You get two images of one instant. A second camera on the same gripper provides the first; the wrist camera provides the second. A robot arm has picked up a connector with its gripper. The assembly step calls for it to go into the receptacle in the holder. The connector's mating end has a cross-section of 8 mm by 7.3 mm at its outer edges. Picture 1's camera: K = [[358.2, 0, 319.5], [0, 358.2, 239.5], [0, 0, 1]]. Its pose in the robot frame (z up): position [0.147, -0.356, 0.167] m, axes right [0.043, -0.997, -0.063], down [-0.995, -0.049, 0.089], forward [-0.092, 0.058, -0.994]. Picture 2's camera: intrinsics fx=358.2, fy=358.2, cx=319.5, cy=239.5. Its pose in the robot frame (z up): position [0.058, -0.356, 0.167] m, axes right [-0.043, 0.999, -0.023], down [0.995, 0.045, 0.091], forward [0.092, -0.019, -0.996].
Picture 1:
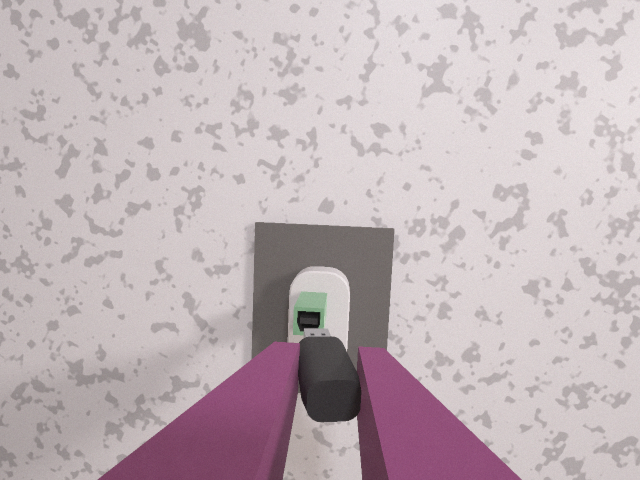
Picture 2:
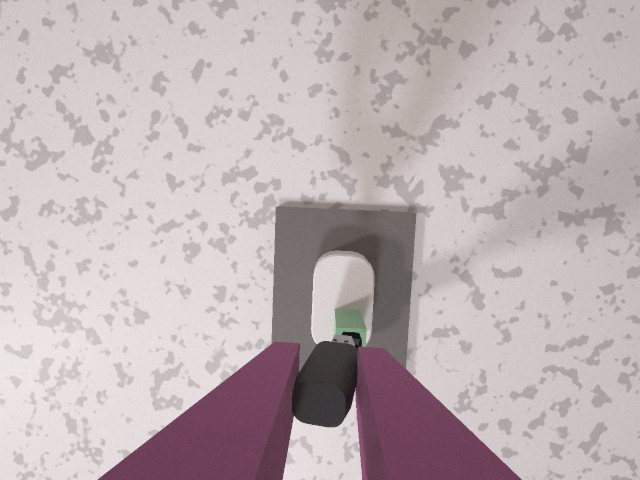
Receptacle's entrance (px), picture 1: (308, 321)
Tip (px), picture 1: (315, 338)
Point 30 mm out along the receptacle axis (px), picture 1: (298, 356)
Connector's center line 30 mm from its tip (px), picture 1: (329, 384)
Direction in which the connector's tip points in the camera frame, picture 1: [-0.13, -0.11, 0.99]
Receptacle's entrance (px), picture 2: (350, 342)
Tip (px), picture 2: (342, 345)
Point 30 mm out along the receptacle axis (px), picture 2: (357, 382)
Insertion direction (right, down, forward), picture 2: [0.02, -0.09, 1.00]
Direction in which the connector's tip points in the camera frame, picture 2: [0.21, -0.07, 0.97]
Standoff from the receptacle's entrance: 9.8 mm
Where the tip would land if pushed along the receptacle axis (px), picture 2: (341, 335)
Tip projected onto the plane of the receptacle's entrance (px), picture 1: (317, 328)

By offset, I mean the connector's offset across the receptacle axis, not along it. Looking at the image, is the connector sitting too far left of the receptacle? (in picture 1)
No

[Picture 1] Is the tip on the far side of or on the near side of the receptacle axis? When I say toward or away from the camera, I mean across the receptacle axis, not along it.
Far side

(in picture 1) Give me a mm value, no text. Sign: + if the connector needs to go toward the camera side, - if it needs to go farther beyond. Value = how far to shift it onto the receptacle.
1.8

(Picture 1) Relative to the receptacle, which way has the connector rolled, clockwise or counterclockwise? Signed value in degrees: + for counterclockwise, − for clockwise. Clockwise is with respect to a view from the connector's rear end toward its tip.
0

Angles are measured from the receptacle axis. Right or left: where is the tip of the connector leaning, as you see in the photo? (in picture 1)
left

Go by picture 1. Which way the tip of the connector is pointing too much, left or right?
It points too much to the left.
